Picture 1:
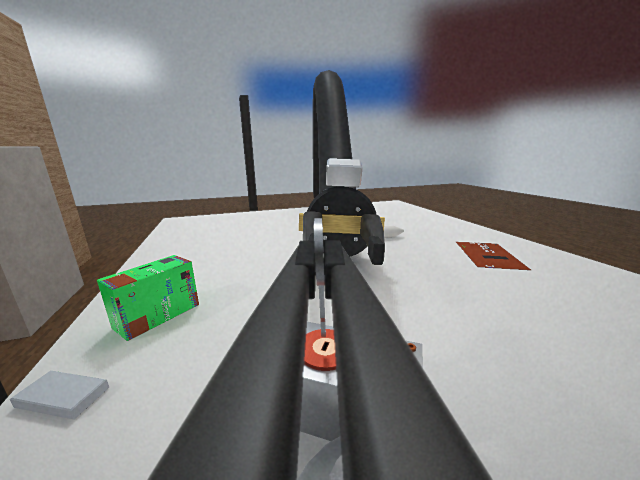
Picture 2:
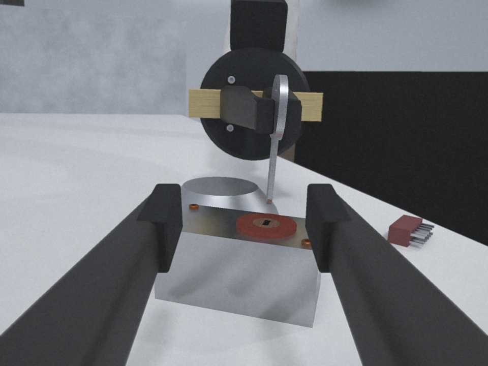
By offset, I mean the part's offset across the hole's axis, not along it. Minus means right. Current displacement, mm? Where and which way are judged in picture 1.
0.8 mm
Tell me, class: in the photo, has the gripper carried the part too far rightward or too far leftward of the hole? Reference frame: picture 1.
It has carried it too far leftward.
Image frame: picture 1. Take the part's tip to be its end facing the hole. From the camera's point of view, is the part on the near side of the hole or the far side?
The near side.
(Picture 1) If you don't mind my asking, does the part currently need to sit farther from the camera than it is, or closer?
farther
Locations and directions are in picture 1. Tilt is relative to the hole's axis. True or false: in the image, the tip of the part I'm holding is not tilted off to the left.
True
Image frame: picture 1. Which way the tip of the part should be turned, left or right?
It should be turned to the left.
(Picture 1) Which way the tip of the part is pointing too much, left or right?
It points too much to the right.
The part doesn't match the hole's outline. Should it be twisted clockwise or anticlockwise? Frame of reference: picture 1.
clockwise
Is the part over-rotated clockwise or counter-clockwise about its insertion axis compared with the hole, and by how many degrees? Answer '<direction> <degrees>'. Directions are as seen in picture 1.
counter-clockwise 18
